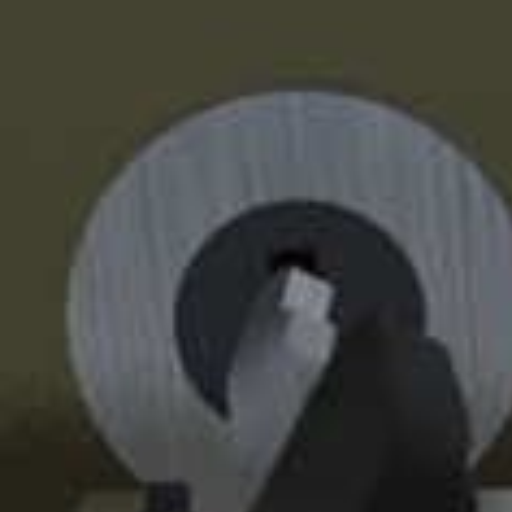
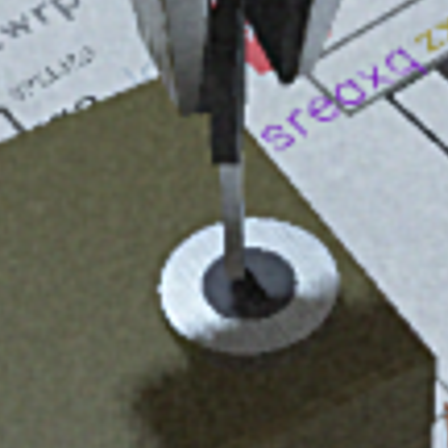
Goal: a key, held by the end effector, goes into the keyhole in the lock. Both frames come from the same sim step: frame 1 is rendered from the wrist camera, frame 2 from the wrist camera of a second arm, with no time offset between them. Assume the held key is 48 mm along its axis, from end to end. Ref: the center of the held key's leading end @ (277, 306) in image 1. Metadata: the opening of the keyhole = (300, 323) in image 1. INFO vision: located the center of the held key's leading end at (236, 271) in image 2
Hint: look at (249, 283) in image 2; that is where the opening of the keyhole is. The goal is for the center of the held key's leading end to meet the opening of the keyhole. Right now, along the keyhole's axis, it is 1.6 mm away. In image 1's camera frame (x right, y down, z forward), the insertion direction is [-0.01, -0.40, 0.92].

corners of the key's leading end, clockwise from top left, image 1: (267, 277), (306, 295), (287, 334), (247, 316)
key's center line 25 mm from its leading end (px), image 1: (300, 466)
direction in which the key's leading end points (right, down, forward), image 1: [-0.05, -0.39, 0.92]
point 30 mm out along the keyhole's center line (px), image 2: (236, 133)
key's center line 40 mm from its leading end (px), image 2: (227, 58)
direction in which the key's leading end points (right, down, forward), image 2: [0.05, 0.69, 0.73]
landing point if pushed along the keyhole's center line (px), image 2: (236, 279)
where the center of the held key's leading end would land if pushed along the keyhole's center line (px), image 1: (277, 297)
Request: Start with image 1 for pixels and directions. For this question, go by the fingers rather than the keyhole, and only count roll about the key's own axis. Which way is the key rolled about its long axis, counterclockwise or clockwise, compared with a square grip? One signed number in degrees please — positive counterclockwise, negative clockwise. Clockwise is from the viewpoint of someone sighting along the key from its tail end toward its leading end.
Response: -26
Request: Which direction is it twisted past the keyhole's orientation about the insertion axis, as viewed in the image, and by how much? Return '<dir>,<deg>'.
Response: clockwise,32
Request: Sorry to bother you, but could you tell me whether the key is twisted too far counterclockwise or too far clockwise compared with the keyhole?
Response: Clockwise
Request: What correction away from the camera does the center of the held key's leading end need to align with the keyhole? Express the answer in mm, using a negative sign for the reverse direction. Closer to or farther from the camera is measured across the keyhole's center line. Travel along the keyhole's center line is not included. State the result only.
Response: 1.6
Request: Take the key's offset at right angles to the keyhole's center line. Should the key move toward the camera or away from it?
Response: away
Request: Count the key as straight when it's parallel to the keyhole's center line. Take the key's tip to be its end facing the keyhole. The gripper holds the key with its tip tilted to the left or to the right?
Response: The tip is tilted to the left.
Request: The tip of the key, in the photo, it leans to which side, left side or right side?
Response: left
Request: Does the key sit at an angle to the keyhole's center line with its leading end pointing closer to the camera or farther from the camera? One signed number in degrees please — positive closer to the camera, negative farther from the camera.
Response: 0
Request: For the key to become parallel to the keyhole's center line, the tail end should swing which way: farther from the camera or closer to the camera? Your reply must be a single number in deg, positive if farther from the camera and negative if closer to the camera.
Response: 0
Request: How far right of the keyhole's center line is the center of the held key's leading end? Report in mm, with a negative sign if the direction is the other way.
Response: -1.3
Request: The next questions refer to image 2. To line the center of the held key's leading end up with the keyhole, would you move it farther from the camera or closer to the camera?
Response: closer
